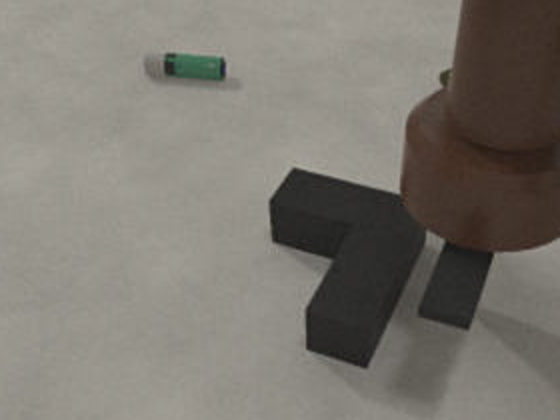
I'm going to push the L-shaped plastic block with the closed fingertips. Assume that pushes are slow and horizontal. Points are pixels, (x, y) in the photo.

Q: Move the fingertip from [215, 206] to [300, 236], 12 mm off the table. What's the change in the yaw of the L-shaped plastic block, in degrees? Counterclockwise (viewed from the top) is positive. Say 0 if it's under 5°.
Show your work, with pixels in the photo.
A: In the photo, it goes mostly right.
The center of mass is at [353, 252].
The push's line passes through the center of mass.
Pushing right, through the center of mass, slides it with almost no turn.
Answer: 0
